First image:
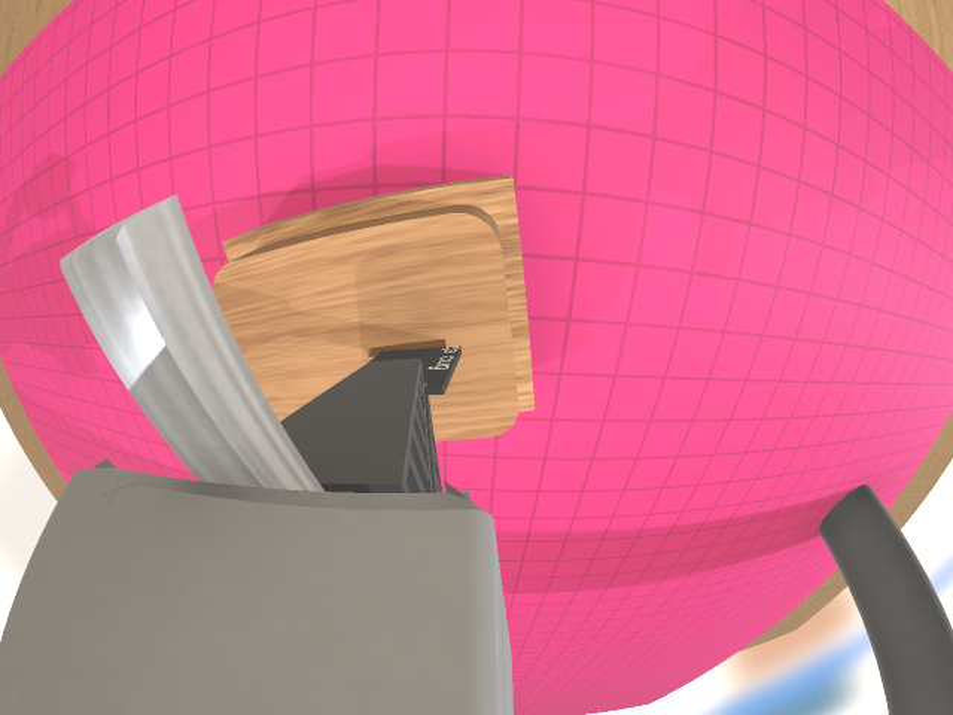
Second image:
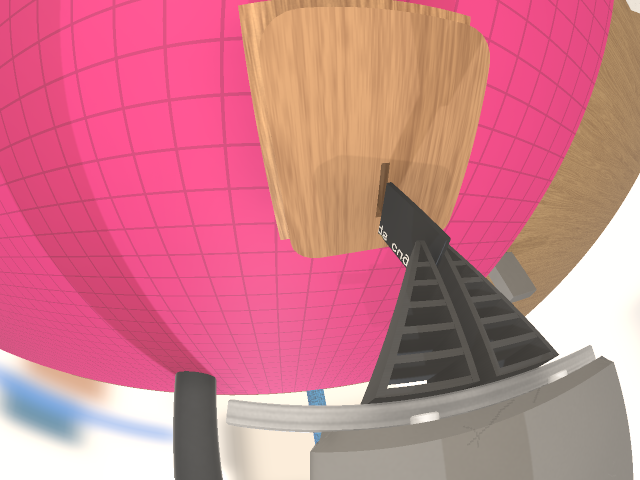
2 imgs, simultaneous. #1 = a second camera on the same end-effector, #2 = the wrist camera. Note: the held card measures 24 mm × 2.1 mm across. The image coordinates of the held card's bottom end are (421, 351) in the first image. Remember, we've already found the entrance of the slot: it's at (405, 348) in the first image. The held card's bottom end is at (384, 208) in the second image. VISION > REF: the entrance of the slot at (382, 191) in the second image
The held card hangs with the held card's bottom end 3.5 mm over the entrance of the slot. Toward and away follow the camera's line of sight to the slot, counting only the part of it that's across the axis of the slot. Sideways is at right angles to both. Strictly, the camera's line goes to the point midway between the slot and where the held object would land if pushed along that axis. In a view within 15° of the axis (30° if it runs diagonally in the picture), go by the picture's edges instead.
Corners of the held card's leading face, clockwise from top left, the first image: (381, 350), (461, 346), (462, 353), (382, 357)
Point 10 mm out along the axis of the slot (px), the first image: (398, 365)
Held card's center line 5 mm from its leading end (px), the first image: (417, 356)
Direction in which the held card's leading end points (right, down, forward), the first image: [0.08, -0.28, 0.96]
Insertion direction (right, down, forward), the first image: [0.03, -0.48, 0.87]
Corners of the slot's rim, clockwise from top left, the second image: (381, 163), (390, 162), (383, 216), (375, 217)
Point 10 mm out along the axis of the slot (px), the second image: (391, 208)
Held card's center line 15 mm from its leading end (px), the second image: (406, 233)
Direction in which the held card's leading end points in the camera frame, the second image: [-0.37, -0.64, 0.67]
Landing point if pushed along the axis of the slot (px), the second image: (381, 203)
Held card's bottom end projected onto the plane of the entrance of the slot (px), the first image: (422, 346)
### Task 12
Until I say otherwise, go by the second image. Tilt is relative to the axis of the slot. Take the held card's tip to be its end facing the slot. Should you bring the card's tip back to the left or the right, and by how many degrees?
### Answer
The right, 11.5°
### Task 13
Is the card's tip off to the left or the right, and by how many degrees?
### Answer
The left, 11.5°
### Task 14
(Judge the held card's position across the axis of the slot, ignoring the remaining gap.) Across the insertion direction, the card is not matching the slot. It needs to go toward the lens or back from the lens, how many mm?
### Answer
Toward the lens, 5 mm.
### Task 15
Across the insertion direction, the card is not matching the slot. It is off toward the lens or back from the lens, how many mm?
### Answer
Back from the lens, 5 mm.
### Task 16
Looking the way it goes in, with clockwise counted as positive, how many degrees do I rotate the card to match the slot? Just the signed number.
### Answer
-2.6
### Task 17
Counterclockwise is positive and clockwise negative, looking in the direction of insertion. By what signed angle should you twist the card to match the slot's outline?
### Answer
+2.6°
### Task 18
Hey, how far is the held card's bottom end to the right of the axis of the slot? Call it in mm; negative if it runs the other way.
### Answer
-3
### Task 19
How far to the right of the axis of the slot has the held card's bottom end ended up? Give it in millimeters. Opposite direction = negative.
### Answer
-3
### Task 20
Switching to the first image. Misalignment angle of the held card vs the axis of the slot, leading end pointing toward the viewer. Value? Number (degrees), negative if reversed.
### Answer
-10.5
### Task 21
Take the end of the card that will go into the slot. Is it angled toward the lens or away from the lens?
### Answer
Away from the lens
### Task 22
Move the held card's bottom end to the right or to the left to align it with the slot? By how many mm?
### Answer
Left, 5 mm
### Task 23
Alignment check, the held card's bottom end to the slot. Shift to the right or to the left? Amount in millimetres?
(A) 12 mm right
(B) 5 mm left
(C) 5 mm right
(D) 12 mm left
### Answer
B
